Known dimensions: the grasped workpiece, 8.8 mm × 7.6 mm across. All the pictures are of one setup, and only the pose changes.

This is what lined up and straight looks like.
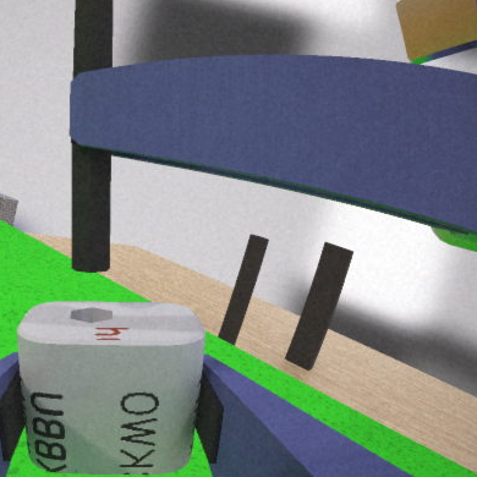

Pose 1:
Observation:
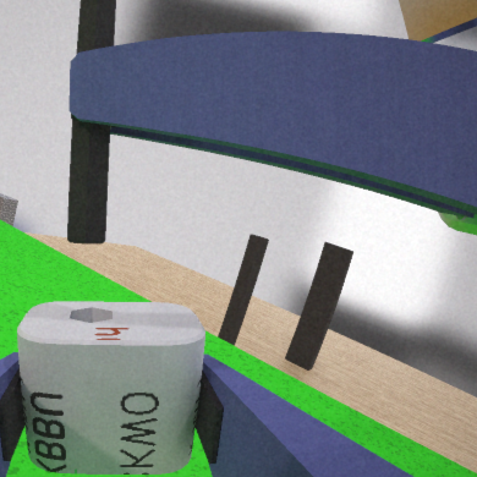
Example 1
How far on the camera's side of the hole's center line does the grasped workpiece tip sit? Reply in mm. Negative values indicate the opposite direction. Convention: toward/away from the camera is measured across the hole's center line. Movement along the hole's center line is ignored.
-1.0
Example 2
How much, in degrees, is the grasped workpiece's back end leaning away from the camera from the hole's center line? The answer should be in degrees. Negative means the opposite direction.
5
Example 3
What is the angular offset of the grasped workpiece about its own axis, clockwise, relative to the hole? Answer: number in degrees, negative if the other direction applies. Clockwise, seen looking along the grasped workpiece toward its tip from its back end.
1

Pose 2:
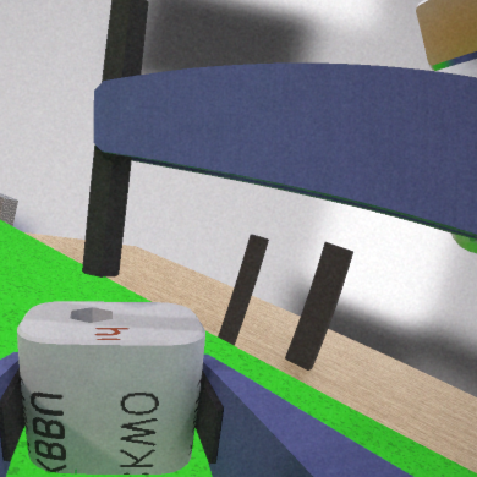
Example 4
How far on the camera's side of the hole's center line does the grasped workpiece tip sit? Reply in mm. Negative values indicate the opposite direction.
-1.8
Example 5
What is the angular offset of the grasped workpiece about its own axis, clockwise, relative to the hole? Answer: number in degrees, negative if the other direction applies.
-2

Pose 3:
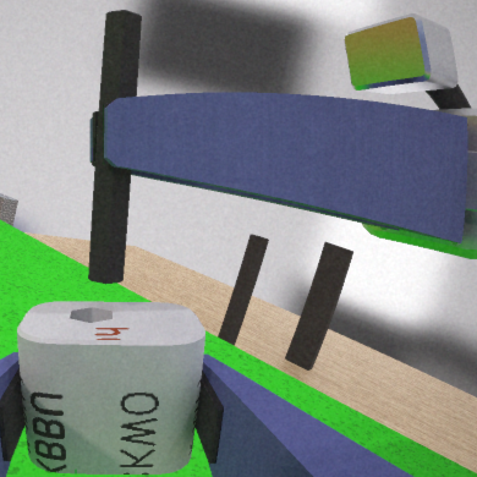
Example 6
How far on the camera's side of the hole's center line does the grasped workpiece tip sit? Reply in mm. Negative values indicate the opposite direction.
-6.1
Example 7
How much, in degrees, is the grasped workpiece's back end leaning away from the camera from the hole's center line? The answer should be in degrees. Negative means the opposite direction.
-1
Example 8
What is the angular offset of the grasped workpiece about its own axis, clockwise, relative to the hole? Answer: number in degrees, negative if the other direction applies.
-3

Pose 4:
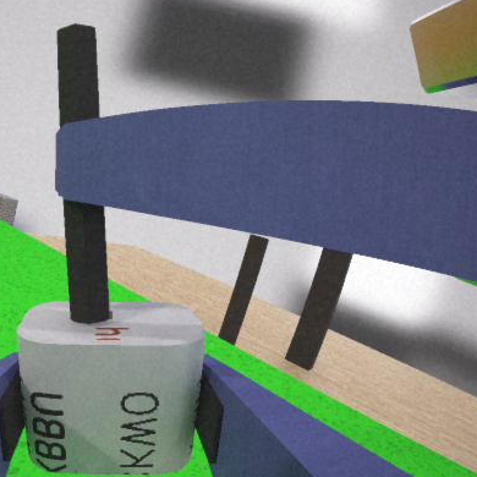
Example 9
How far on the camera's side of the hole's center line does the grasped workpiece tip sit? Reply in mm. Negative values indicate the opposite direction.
4.0
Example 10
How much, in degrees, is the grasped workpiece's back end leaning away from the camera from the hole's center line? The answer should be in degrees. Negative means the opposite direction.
4
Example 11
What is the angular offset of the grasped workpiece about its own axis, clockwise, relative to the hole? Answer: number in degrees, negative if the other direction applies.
0

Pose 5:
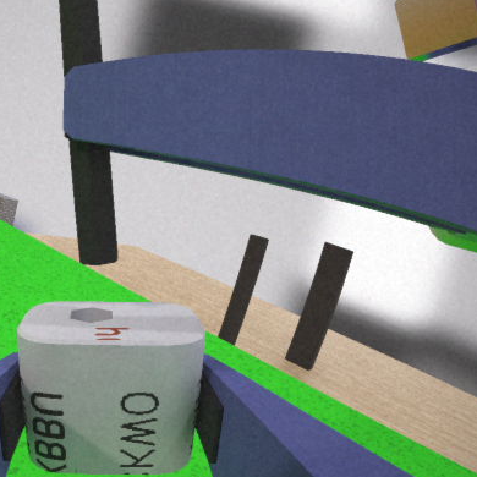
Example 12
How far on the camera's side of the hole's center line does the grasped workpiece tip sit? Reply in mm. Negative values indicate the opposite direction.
0.1
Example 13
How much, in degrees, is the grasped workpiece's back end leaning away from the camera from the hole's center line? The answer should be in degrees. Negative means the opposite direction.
0
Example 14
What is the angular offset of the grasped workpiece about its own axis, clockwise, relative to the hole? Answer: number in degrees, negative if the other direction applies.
1

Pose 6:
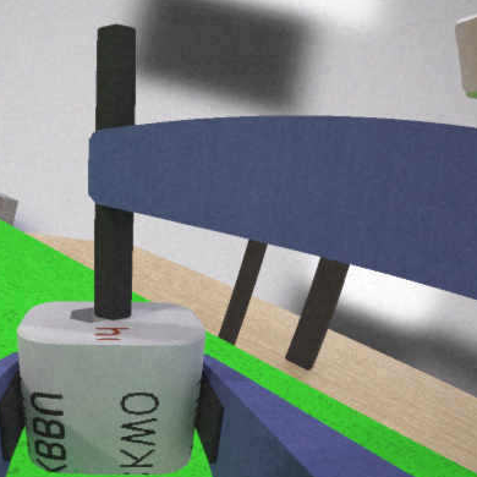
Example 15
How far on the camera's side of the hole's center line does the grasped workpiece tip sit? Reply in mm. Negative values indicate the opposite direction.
0.2
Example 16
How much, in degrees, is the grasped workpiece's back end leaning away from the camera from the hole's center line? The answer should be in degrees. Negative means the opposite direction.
0
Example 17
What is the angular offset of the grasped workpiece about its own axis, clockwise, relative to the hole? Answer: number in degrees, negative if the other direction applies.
3

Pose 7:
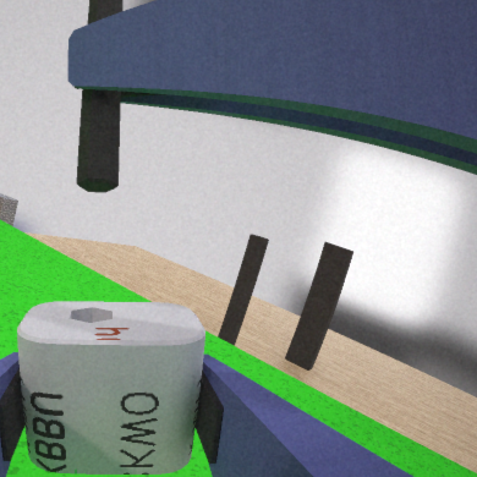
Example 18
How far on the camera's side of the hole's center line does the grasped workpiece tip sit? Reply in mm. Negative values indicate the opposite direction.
-3.5
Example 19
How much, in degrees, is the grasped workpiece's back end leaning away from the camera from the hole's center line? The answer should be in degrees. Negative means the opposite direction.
20
